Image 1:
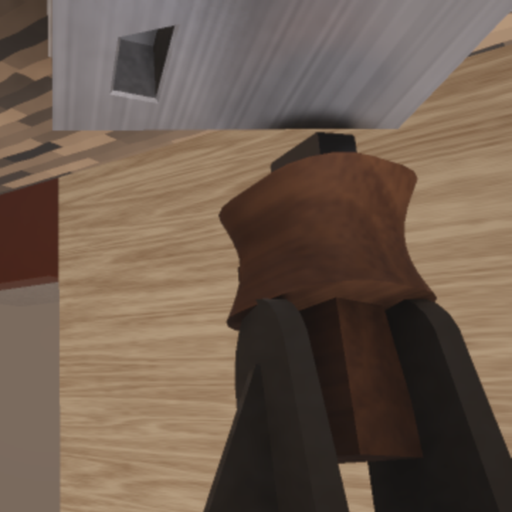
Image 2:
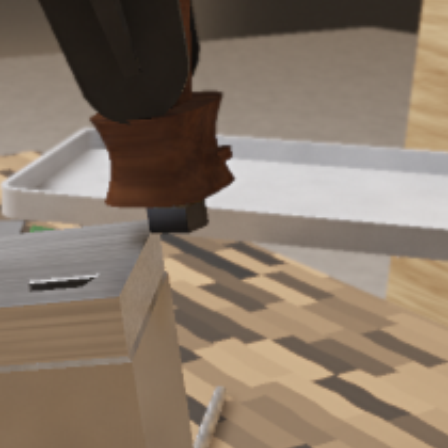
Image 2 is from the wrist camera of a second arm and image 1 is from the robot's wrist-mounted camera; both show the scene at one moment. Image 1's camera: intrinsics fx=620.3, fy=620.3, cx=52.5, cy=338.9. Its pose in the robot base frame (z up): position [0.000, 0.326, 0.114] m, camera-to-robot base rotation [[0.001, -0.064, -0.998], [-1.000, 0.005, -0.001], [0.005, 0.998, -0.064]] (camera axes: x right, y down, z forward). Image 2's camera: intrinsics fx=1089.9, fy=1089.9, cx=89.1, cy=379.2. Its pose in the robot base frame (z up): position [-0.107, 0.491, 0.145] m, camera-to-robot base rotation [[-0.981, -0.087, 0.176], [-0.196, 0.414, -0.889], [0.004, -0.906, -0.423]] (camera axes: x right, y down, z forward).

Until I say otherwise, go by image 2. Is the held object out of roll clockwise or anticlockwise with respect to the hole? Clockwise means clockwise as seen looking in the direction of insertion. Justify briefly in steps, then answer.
Across its tip, its midline runs from (152, 229) to (200, 229)
Matched to the hole, that would run from (148, 232) to (204, 225)
So it's rolled about 24° clockwise
Answer: Clockwise
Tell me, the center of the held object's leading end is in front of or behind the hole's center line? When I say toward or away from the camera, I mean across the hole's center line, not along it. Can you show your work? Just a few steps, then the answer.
Image 2: tip at (176, 229), hole at (59, 283)
Image 1: tip at (306, 151), hole at (140, 67)
Let g be the gap along the axis, d the offset away from image 2's camera, and s the offset to the right in image 2
s ≈ 22.6 mm
In image 2 it looks 6.1 mm out along the axis: 0.95 g + 0.3 d - 0.02 s = 6.1
In image 1 it looks 22.2 mm across the axis (right is positive): 1.0 d + 0.05 s = 22.2
Solving: g = 0.2 mm, d = 21.1 mm
Answer: Behind
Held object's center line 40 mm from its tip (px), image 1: (339, 441)
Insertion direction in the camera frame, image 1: [-0.01, -0.97, 0.23]
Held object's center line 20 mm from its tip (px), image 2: (159, 125)
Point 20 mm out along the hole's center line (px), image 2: (38, 171)
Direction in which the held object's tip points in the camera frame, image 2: [0.19, 0.90, 0.39]
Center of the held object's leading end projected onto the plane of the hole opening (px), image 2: (176, 230)
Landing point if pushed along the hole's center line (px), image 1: (306, 149)
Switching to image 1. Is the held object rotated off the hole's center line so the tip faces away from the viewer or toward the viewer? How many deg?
Away, 1°
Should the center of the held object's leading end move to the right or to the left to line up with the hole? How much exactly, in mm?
Left, 18.6 mm
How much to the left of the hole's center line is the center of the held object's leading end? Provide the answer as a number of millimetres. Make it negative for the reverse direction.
-18.6
